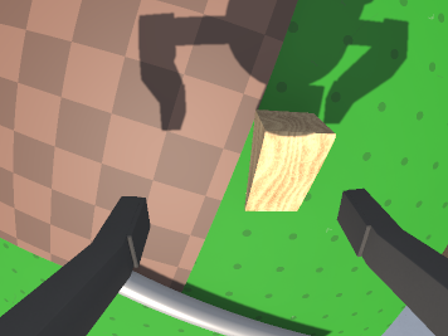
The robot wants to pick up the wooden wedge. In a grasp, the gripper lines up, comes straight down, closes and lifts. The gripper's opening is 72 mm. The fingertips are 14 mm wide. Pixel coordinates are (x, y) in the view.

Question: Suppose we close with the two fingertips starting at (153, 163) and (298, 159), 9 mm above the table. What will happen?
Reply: A finger hits the wooden wedge on the way in.
